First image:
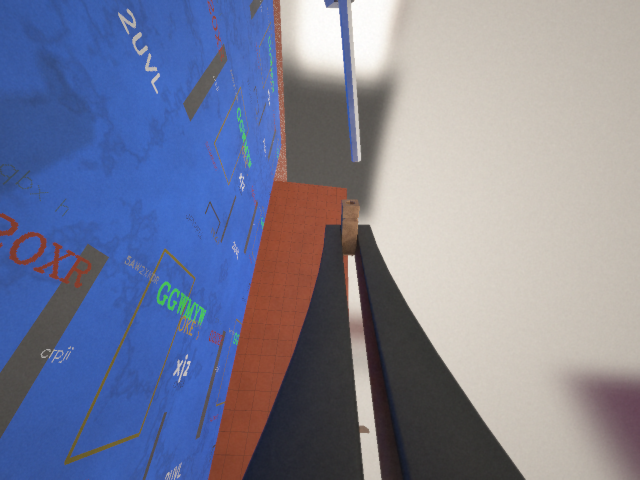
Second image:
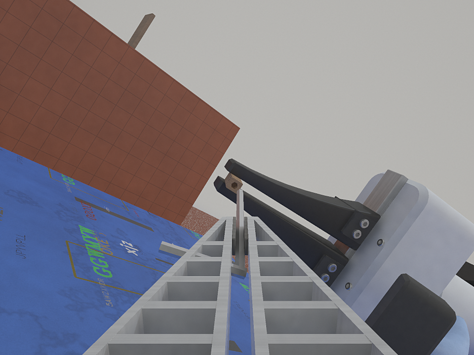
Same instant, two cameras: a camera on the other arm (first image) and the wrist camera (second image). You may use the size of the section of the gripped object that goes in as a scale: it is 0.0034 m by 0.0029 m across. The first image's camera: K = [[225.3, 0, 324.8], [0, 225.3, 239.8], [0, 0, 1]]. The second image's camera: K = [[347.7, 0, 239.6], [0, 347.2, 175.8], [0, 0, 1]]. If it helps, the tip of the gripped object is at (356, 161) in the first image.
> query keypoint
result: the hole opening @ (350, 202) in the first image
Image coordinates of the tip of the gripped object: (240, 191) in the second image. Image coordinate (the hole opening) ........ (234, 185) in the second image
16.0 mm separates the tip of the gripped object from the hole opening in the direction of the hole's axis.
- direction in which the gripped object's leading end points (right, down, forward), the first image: [0.15, 0.84, 0.52]
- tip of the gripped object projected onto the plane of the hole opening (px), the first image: (353, 204)
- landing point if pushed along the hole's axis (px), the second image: (237, 185)

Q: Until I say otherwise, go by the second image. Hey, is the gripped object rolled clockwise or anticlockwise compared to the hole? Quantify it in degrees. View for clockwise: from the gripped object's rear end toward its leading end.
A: Unclear from this view: probably between 4° anticlockwise and 42° anticlockwise. A closer look or another angle would help.
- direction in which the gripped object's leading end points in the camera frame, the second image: [0.00, -0.30, 0.96]
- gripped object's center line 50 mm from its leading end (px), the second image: (240, 239)

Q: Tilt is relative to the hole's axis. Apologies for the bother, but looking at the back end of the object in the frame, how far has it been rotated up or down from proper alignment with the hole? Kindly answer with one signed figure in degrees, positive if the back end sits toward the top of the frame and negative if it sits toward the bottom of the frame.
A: -7°

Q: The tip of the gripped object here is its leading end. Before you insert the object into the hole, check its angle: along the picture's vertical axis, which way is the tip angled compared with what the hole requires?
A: Up

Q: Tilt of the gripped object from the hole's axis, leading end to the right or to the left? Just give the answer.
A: right

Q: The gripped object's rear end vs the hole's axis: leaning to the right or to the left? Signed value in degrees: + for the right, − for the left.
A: -4
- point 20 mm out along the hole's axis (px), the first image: (353, 148)
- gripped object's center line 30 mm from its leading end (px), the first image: (348, 51)
